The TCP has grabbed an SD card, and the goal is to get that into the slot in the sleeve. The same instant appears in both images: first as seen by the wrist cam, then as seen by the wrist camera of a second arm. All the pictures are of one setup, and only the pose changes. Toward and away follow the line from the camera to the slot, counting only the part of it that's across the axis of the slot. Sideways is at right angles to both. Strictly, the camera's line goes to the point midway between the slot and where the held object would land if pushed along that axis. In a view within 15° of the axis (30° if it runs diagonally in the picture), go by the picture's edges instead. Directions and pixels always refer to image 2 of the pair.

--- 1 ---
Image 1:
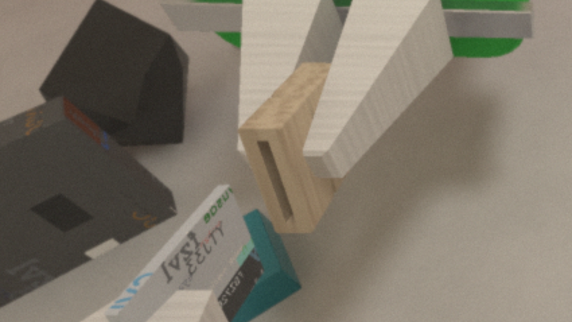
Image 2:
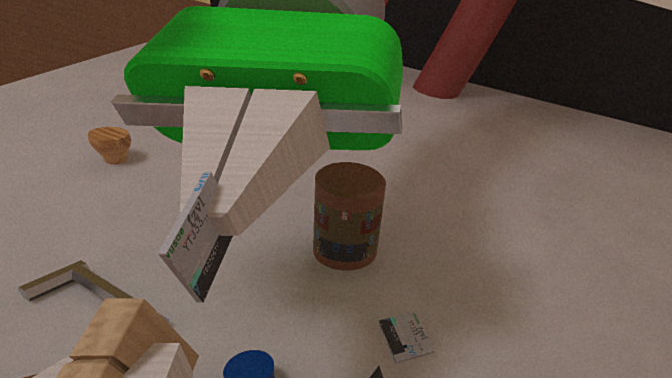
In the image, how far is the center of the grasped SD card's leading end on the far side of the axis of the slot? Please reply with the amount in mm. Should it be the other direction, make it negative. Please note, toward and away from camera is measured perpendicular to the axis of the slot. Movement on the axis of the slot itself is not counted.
0.0

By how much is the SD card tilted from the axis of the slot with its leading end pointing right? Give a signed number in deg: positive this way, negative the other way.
0.0

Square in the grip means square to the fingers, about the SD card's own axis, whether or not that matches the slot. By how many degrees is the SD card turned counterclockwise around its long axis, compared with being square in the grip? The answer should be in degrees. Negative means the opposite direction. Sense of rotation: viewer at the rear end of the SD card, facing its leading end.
0.0

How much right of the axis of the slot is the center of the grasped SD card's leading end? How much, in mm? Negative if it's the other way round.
0.0

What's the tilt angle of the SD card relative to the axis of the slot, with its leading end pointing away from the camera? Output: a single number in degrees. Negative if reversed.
0.0
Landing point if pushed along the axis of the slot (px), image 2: (157, 330)
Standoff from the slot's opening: 15.5 mm

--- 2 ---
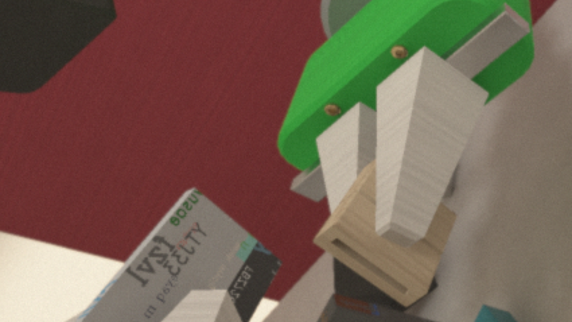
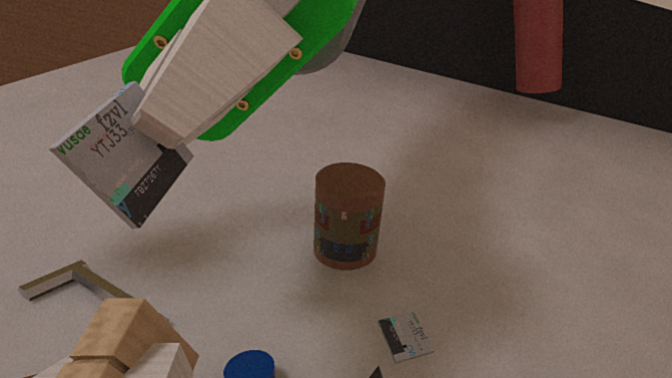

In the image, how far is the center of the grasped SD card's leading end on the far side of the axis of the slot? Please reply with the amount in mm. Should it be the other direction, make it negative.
-20.4

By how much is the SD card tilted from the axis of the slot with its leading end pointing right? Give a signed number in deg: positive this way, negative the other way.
-2.9

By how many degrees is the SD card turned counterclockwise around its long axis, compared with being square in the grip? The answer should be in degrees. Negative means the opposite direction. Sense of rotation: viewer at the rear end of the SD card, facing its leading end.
26.4

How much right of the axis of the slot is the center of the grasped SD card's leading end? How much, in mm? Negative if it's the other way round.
-24.9

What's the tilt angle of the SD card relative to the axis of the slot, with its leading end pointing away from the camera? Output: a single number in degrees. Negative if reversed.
-5.0
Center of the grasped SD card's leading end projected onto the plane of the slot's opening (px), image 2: (48, 254)
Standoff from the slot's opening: 17.9 mm

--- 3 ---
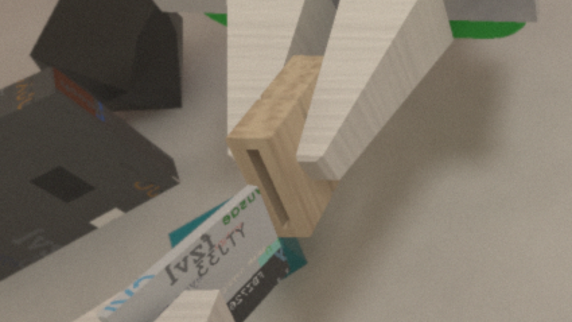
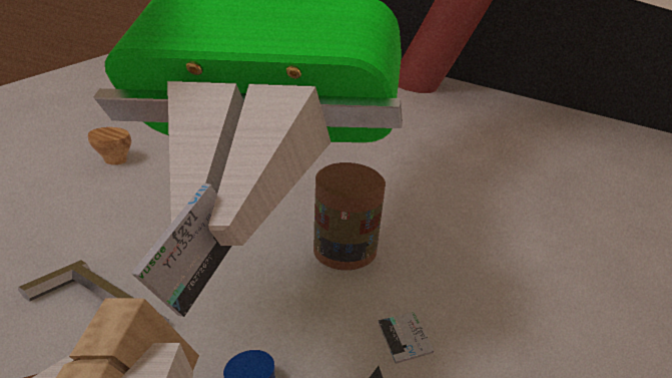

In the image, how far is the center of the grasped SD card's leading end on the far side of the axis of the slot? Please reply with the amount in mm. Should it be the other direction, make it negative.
3.1

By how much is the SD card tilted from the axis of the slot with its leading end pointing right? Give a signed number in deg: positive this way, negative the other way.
-8.1

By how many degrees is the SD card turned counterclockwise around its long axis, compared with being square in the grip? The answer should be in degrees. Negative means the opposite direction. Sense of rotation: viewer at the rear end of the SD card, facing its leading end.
-0.5

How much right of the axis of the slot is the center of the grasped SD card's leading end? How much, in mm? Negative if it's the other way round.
-3.0

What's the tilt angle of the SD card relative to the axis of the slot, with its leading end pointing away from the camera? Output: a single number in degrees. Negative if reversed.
10.9
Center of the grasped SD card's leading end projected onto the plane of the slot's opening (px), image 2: (141, 332)
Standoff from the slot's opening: 10.4 mm

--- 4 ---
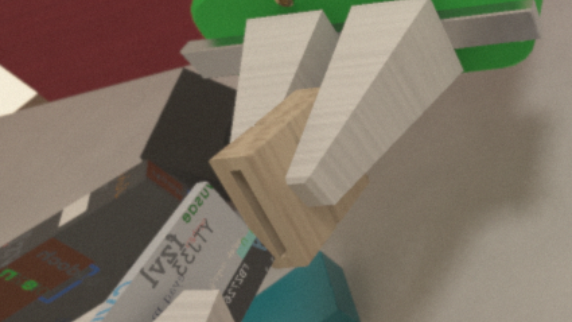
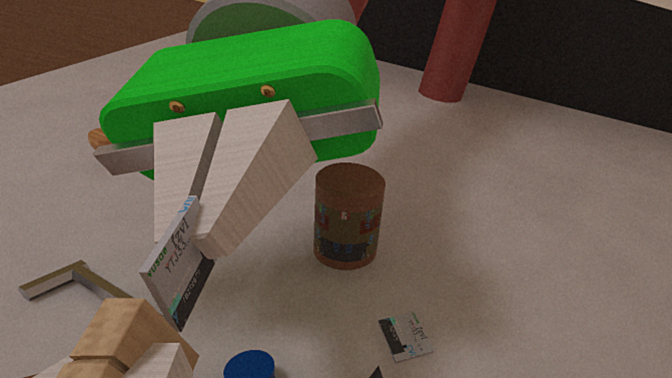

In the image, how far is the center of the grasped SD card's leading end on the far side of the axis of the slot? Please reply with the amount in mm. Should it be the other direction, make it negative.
-2.3

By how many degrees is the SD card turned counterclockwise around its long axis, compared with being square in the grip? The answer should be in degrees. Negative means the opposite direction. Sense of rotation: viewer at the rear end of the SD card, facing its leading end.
13.2

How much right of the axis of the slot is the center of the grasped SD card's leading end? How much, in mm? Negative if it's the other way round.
-1.8

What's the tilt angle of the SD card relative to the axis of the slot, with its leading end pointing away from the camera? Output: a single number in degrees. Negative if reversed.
-9.7
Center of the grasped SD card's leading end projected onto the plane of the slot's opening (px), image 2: (150, 324)
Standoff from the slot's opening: 5.8 mm

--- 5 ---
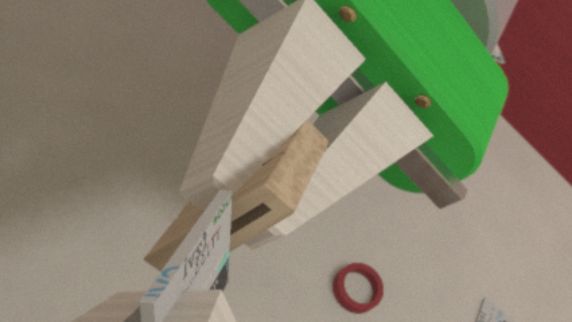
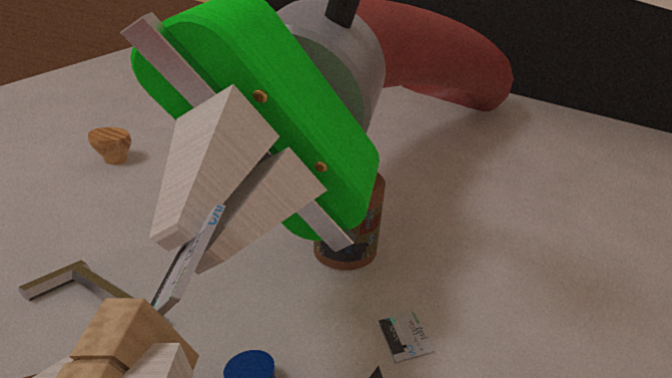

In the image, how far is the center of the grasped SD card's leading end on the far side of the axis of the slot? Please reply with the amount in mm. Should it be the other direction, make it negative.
-1.9

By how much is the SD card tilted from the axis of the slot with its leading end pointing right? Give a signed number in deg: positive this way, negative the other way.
0.3

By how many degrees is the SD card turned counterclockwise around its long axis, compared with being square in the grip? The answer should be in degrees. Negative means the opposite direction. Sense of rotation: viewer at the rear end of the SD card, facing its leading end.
-15.2

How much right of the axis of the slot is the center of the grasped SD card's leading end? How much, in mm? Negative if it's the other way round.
-1.4
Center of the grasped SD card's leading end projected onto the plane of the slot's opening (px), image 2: (152, 325)
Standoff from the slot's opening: 2.7 mm
